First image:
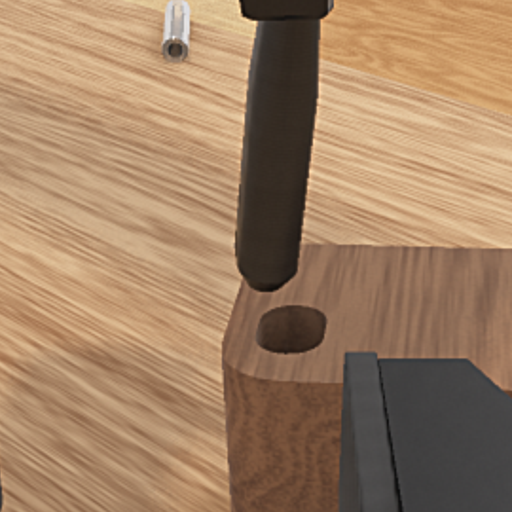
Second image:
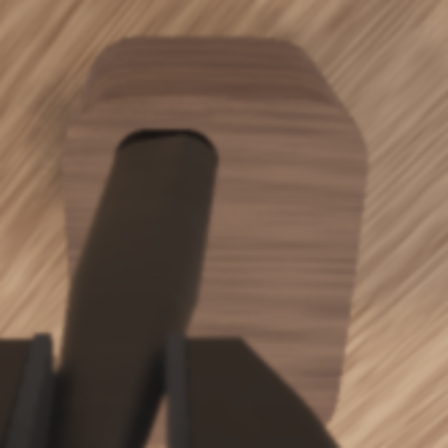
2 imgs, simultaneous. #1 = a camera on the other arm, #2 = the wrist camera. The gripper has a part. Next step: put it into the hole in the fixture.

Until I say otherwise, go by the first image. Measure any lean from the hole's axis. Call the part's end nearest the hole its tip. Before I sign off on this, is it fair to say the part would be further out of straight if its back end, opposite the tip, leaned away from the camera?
No

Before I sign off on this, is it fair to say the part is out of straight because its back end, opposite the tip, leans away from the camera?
No

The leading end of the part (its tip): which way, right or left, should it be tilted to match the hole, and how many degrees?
Right, 7°

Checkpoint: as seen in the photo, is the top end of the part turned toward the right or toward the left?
right

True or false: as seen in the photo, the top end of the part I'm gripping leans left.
False

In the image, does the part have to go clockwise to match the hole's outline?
Yes.

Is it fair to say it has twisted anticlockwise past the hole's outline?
Yes

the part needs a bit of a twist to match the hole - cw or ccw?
cw

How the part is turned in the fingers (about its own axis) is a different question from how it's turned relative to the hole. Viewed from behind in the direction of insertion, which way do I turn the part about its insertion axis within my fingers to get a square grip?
Clockwise

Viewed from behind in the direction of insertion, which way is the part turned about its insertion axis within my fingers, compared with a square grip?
Anticlockwise

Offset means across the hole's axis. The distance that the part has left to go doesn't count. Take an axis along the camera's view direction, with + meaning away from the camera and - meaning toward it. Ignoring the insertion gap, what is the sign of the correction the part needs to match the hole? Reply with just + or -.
-

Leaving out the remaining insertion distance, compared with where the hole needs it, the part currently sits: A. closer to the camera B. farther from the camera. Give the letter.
B

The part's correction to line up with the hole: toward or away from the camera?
Toward

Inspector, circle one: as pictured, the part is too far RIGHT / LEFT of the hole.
Left

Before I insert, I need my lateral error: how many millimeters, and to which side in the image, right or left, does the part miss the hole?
4.4 mm, left
